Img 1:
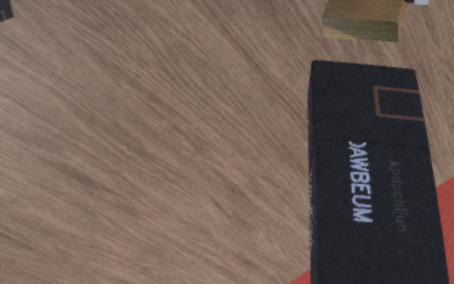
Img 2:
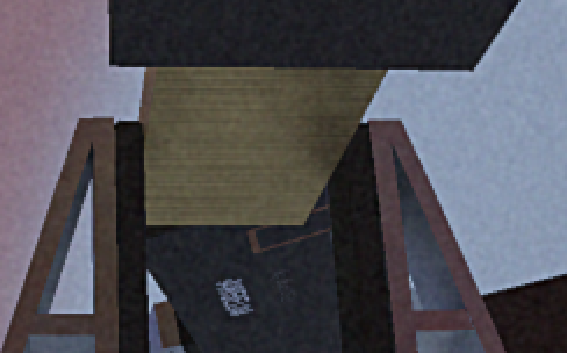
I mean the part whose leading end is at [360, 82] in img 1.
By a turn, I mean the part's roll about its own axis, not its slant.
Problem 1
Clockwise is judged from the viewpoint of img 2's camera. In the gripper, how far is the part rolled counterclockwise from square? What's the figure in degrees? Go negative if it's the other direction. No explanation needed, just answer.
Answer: 4
